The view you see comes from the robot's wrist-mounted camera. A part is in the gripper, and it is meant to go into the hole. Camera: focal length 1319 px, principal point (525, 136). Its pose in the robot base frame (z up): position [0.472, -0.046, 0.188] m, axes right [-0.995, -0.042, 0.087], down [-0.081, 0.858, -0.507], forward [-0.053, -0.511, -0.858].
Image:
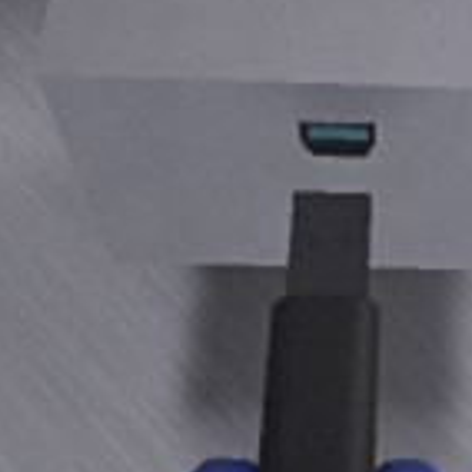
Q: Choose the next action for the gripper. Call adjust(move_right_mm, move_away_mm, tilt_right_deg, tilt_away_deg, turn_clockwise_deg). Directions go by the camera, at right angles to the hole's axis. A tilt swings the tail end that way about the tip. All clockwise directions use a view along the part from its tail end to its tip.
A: adjust(0.0, 0.0, 0, 0, 0)

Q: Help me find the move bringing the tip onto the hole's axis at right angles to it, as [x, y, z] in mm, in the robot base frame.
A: [0.0, 0.0, 0.0]

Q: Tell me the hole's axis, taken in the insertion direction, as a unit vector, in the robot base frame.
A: [0.06, -1.00, 0.00]

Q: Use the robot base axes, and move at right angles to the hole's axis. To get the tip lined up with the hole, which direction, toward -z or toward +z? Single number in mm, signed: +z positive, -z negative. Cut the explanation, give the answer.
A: 0.0
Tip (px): (333, 207)
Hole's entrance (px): (338, 139)
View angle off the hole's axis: 60 degrees
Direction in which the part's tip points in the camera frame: [-0.02, -0.86, 0.50]
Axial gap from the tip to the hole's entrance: 8.3 mm
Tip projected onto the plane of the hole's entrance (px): (338, 139)
